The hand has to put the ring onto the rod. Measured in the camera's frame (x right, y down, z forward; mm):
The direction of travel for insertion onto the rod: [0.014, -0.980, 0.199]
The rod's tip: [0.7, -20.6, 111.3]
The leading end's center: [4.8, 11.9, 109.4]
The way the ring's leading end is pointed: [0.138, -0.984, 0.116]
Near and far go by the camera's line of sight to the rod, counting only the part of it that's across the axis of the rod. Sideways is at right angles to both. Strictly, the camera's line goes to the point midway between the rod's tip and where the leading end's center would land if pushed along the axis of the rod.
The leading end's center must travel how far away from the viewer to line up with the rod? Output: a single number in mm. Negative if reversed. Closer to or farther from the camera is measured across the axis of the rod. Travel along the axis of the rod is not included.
-4.6

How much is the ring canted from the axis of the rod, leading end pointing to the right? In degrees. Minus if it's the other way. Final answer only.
+7

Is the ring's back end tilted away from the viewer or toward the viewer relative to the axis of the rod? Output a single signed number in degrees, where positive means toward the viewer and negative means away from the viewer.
-5

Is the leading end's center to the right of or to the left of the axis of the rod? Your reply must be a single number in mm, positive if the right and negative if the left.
+4.4
